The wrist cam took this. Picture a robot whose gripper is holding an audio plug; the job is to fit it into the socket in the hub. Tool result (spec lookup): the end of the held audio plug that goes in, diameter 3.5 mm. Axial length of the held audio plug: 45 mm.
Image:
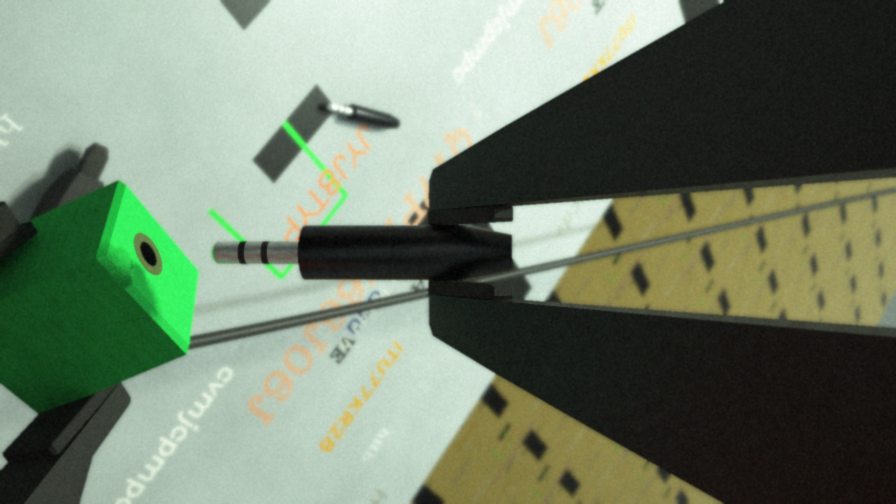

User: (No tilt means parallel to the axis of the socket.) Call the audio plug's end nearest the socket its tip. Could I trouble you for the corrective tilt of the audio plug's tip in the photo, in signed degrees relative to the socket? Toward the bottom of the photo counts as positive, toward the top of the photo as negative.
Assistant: +22°
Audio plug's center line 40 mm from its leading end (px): (478, 252)
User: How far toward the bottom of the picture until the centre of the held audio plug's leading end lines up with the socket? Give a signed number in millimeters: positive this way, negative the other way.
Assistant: -4
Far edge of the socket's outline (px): (154, 251)
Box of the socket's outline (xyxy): [139, 241, 156, 266]
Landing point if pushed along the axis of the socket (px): (149, 280)
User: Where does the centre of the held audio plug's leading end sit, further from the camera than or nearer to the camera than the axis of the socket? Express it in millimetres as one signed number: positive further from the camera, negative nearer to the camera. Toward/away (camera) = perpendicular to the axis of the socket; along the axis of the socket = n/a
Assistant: -3
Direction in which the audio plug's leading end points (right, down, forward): [-1.00, 0.00, 0.09]
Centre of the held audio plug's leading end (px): (214, 252)
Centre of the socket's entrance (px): (148, 254)
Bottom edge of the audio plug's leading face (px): (215, 260)
